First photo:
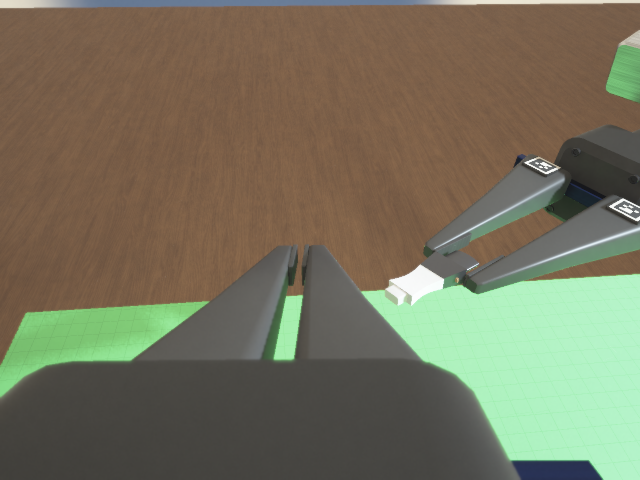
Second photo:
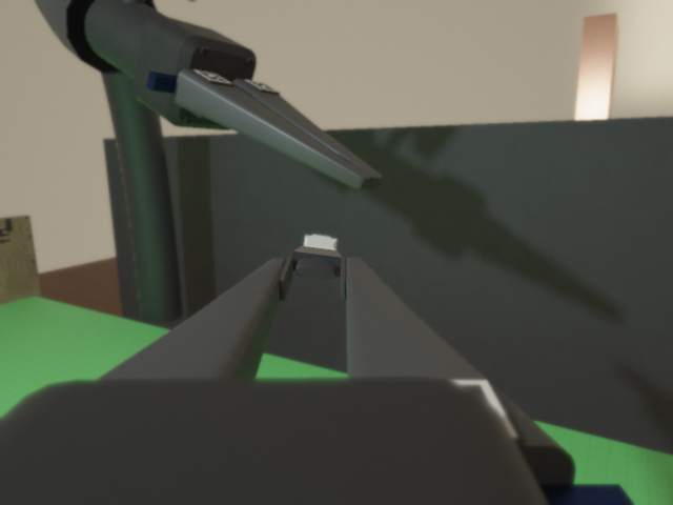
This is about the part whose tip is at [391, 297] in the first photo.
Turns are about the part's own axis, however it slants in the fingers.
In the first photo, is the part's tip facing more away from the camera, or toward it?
Toward
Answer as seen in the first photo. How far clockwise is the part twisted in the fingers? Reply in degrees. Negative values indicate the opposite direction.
-8
